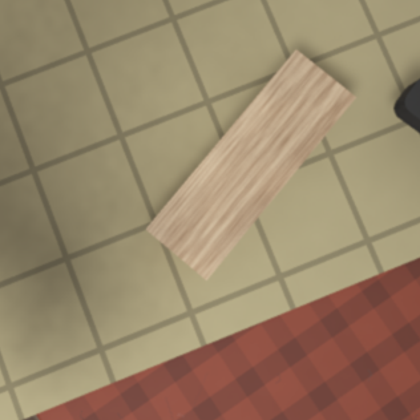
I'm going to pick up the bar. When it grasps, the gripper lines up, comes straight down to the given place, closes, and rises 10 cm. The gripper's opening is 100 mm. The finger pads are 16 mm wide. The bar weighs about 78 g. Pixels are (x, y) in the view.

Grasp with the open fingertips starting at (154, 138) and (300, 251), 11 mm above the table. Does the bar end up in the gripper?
Yes
